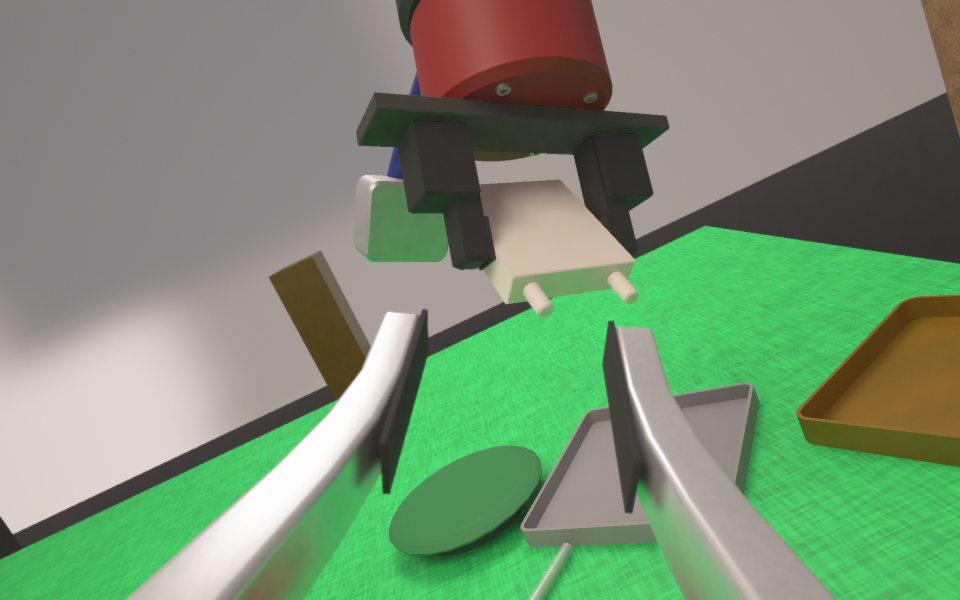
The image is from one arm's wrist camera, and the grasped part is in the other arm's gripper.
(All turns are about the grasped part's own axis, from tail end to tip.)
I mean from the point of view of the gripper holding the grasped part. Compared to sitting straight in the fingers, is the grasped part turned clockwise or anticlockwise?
Clockwise
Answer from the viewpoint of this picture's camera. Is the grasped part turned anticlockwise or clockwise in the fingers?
Anticlockwise
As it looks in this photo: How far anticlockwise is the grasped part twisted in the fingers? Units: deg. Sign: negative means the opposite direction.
4
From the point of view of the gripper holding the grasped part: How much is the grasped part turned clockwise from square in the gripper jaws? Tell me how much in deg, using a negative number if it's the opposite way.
4
